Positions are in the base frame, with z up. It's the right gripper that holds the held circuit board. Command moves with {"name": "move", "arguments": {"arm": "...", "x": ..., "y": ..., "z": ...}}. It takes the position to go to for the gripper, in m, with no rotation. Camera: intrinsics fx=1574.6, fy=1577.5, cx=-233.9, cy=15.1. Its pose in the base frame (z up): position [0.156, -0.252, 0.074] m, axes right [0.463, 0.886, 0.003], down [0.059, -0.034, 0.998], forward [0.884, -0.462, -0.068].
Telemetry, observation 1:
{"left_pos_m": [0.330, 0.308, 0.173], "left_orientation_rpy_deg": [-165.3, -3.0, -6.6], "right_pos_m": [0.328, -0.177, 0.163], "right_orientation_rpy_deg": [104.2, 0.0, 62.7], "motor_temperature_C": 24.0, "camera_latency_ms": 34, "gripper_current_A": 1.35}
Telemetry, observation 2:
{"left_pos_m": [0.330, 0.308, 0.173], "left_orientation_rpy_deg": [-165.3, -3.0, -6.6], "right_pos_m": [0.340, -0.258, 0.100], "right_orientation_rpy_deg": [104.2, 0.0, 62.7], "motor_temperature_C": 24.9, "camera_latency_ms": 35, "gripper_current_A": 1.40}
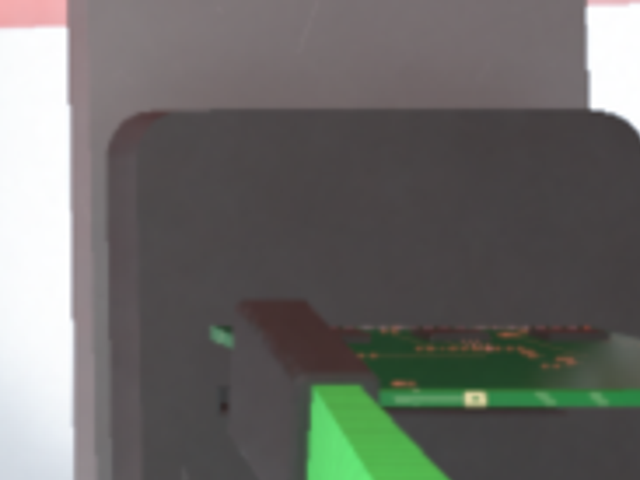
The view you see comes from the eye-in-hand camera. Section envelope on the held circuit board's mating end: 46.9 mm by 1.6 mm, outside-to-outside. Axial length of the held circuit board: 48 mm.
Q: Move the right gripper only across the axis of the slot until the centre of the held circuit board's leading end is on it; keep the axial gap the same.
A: {"name": "move", "arguments": {"arm": "right", "x": 0.344, "y": -0.251, "z": 0.113}}

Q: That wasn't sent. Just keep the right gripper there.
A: {"name": "move", "arguments": {"arm": "right", "x": 0.340, "y": -0.258, "z": 0.100}}
